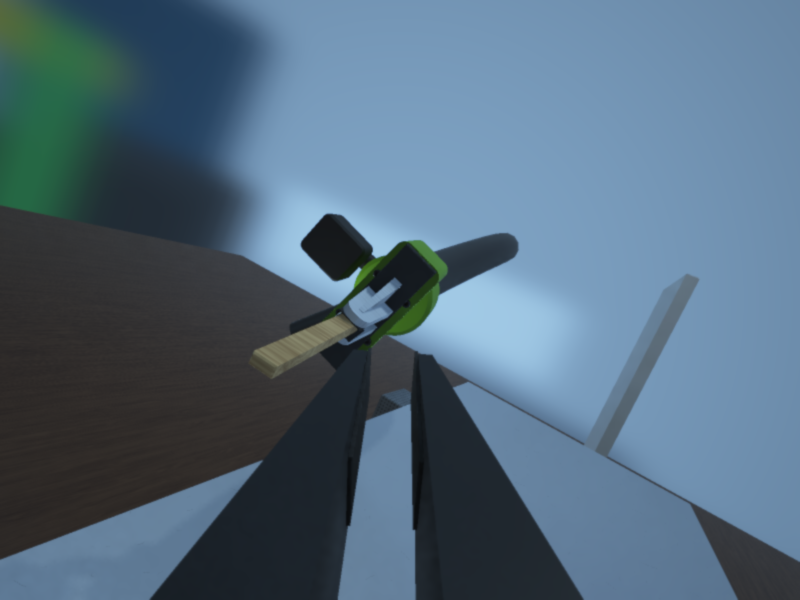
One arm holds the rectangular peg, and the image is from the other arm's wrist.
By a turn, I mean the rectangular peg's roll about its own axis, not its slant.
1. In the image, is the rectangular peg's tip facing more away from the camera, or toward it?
toward
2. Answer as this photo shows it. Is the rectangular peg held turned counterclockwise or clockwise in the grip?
counterclockwise
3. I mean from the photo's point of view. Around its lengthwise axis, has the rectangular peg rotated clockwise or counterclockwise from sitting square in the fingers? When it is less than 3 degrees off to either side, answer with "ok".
counterclockwise
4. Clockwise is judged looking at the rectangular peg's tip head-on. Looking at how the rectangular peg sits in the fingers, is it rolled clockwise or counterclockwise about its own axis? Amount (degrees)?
counterclockwise, 16 degrees
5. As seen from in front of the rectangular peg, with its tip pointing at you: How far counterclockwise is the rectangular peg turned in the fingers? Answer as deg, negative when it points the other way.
+16
